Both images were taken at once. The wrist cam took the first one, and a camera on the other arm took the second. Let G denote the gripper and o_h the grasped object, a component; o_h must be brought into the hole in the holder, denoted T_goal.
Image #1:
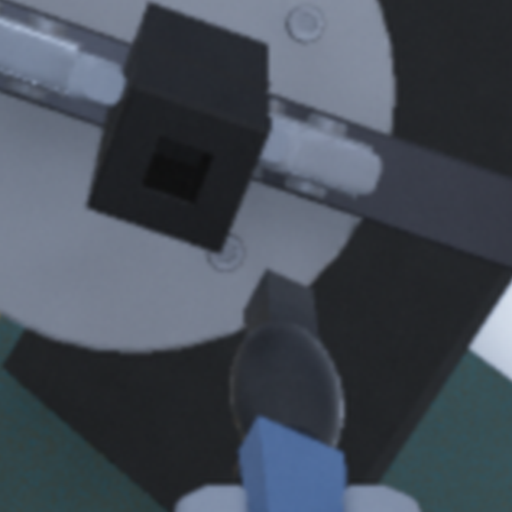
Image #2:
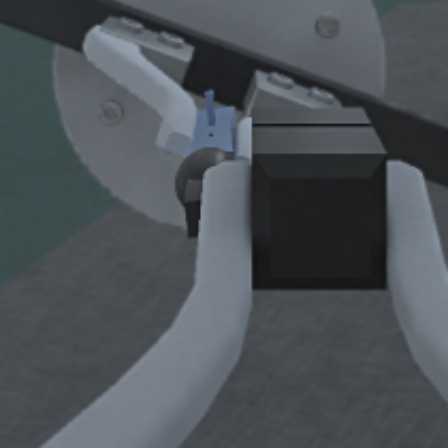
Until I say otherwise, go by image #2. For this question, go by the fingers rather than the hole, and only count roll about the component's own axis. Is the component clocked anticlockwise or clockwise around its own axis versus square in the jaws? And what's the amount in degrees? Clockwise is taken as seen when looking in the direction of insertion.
26 degrees clockwise
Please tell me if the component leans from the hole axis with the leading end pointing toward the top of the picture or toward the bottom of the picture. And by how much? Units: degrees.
1 degree down
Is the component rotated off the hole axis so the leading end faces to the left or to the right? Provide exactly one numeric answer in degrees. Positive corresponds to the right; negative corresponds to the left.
1
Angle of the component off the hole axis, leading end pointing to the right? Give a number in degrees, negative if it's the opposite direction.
1
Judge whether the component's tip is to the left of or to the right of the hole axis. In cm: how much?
1.08 cm left
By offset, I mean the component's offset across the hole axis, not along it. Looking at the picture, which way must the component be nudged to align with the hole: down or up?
Up
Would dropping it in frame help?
No
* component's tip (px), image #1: [277, 298]
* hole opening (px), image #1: [177, 171]
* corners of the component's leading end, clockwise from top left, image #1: [266, 266], [311, 287], [288, 328], [243, 308]
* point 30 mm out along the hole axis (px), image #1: [159, 354]
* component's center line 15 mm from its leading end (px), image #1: [285, 391]
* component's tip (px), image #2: [204, 218]
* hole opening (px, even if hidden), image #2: [307, 162]
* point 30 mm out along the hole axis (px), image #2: [296, 110]
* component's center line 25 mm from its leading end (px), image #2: [210, 161]
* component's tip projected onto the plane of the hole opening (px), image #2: [203, 224]
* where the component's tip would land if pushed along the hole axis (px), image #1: [276, 285]
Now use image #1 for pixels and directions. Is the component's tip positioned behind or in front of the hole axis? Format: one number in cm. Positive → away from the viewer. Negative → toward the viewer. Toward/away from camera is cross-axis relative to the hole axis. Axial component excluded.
0.97
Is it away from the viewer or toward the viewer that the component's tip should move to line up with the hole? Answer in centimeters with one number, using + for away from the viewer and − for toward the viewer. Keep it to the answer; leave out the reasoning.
-0.97
